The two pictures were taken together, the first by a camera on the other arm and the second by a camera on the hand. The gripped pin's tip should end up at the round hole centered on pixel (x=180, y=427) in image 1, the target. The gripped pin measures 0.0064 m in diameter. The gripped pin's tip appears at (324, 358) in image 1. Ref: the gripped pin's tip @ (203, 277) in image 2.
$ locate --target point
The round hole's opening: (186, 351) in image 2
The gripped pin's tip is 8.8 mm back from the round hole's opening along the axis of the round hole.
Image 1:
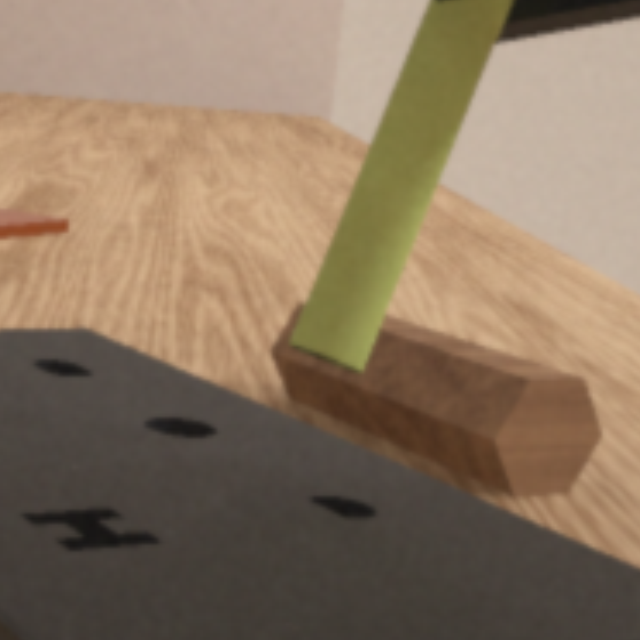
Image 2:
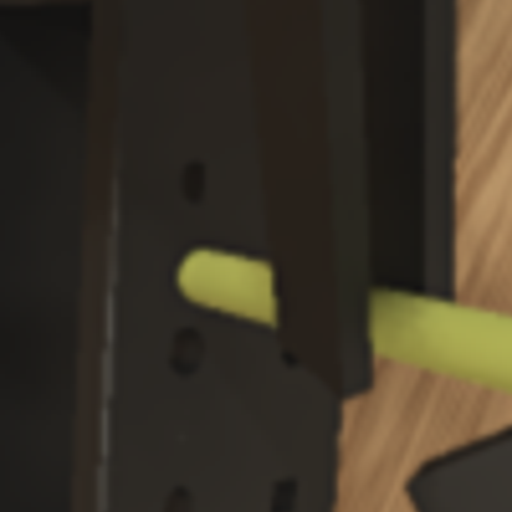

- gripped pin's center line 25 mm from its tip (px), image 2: (298, 301)
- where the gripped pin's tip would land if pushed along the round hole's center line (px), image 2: (154, 271)
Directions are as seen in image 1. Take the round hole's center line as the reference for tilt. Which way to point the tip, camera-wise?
Away from the camera.
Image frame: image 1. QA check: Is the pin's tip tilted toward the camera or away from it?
The tip is tilted 16° toward the camera.
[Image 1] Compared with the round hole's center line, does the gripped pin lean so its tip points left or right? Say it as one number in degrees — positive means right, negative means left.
-16
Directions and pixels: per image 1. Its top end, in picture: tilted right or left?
right
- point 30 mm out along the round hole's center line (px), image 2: (365, 378)
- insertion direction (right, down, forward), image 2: [-0.81, -0.15, 0.56]
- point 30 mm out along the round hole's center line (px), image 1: (214, 98)
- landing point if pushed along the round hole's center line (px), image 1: (313, 457)
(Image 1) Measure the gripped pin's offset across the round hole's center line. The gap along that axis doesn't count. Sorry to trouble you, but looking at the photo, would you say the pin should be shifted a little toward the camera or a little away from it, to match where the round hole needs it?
away
